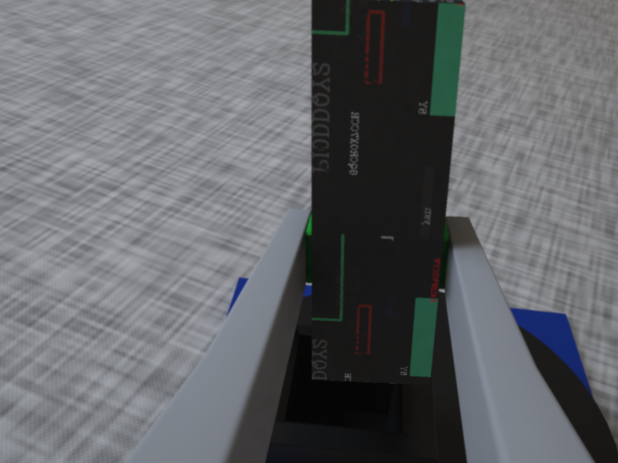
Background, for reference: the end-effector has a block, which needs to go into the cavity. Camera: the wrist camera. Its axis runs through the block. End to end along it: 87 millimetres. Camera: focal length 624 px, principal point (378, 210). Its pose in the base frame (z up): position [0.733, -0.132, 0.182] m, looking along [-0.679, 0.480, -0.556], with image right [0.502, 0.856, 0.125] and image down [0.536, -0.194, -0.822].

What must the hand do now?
Tilt the block's back end 6 deg to the right and 10 deg toward the viewer, pivoting on its tip. Move the block 5.0 mm to the left and 1.2 mm away from the viewer. Then guide it straight in.

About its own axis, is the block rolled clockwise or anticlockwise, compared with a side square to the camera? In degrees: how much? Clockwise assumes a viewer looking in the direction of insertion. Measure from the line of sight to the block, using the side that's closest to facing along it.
0 deg

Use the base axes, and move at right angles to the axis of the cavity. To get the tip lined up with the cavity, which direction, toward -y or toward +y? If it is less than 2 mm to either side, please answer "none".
-y

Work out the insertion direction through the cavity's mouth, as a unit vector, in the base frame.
[0.00, 0.00, -1.00]

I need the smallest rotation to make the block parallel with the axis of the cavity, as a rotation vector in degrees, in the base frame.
[1, 11, 0]

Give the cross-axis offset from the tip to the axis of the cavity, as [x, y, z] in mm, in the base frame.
[-3.9, -3.4, 0.0]

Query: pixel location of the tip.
(372, 347)

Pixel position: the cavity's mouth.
(348, 375)

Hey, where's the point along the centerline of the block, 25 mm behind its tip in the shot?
(376, 262)

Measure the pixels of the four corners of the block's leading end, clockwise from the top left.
(325, 315), (422, 320), (427, 384), (313, 379)

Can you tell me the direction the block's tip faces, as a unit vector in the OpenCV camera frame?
[-0.04, 0.91, 0.41]

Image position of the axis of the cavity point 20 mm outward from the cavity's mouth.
(356, 321)

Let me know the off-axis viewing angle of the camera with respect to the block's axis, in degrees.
54

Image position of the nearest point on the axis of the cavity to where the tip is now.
(353, 341)
